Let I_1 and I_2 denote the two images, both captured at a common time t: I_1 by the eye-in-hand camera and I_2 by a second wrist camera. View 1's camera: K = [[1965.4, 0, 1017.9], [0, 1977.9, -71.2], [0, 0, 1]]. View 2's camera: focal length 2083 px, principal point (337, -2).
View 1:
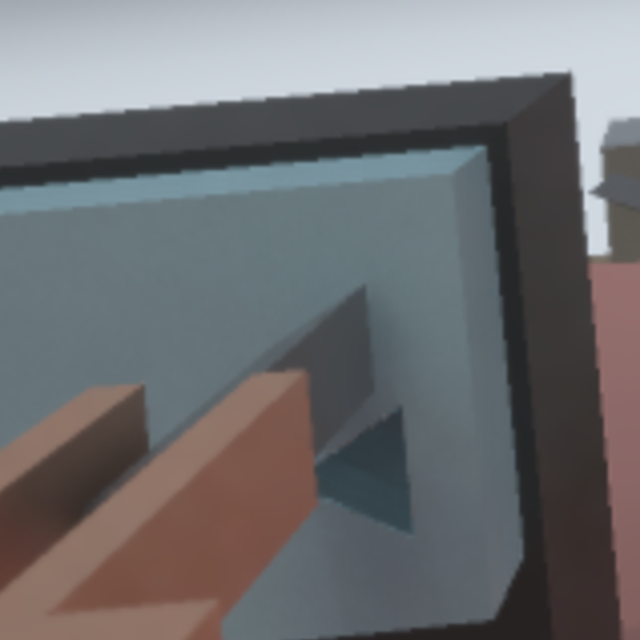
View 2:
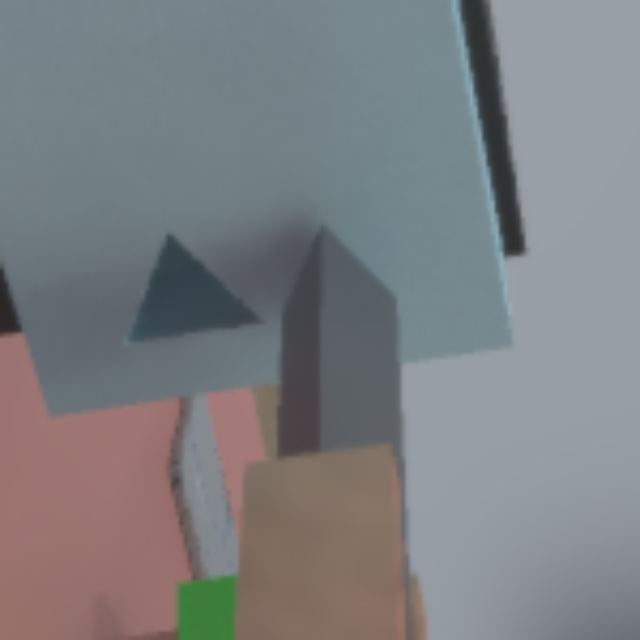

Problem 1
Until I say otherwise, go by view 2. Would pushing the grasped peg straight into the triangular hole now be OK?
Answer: No. Move the grasped peg 11.8 mm to the left and 4.1 mm away from the viewer. Then guide it straight in.
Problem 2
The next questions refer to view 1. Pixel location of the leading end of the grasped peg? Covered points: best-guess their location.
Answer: (339, 338)
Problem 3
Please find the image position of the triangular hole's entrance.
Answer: (368, 475)
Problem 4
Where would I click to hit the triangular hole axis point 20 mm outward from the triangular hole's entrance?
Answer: (304, 557)
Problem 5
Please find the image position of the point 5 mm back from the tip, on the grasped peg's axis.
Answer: (323, 353)
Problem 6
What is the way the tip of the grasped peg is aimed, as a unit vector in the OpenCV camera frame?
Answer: [-0.08, -0.04, 1.00]
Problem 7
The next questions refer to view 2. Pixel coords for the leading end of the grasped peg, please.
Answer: (333, 275)
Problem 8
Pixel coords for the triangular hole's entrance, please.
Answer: (185, 300)
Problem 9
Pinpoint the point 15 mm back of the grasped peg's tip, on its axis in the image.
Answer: (333, 392)
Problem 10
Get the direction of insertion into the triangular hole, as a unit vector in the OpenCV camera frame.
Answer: [0.00, -0.45, 0.89]
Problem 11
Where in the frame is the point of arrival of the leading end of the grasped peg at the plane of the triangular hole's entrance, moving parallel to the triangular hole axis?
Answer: (333, 266)
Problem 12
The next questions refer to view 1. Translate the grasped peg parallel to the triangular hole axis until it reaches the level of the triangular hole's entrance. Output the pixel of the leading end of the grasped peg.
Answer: (343, 335)
